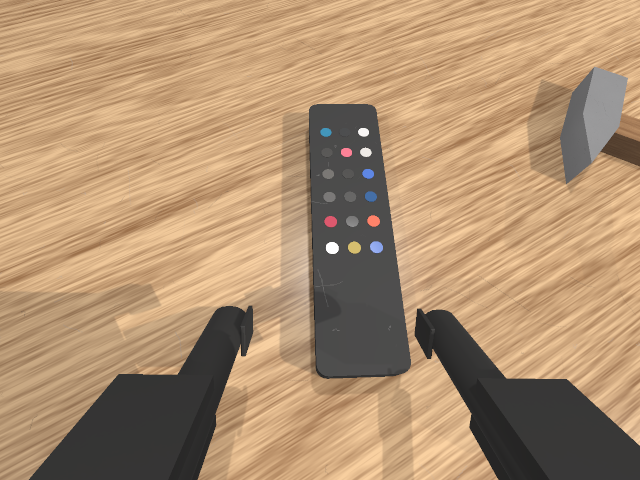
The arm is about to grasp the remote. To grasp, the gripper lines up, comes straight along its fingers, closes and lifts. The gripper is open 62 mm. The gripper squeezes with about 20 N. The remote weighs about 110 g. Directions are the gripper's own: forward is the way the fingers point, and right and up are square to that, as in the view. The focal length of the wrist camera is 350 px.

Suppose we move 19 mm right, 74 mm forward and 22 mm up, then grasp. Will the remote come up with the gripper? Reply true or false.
true

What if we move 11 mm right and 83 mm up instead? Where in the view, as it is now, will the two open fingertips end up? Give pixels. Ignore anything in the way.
(281, 83) and (473, 90)

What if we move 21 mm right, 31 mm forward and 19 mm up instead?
(310, 248) and (445, 251)

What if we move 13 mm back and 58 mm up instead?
(242, 164) and (446, 170)
